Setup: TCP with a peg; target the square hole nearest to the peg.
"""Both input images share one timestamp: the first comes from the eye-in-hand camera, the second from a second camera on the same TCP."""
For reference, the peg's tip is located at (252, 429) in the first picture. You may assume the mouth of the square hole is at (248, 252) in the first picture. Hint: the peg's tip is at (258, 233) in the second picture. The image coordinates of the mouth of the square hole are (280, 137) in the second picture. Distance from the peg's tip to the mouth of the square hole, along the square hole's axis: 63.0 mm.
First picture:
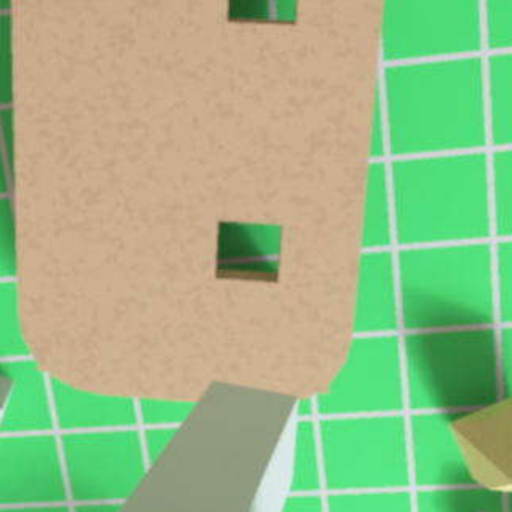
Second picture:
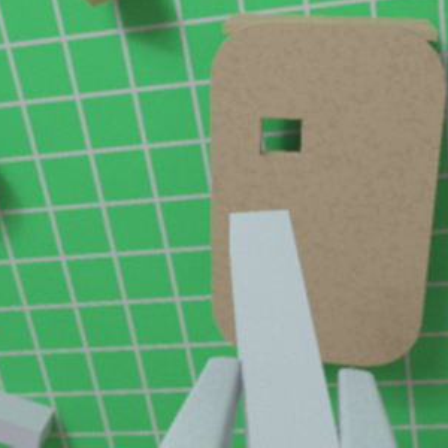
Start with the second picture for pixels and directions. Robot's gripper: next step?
Tilt the peg's rear end 14.9° left and 10.4° towards the camera, pivoting on its leading end. Then push it straight in.
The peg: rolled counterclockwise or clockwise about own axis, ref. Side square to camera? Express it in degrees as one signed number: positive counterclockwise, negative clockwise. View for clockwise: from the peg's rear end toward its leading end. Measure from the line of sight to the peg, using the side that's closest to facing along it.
-7.0
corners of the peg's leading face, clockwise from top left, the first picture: (213, 379), (298, 395), (292, 480), (207, 462)
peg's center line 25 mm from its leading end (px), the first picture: (213, 503)
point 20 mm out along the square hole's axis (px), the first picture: (249, 295)
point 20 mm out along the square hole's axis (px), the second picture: (275, 160)
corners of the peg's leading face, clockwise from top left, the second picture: (229, 212), (287, 209), (285, 252), (230, 256)
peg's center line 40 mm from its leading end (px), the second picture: (281, 391)
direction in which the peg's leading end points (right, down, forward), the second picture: [-0.10, -0.48, 0.87]
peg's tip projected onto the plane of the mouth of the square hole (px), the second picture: (280, 137)
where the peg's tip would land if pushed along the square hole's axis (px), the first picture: (248, 251)
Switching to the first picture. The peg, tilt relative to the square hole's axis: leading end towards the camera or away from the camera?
away
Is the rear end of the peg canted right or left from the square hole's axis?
left
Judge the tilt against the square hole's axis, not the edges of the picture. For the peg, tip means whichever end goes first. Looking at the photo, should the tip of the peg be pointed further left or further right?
It should be pointed further left.
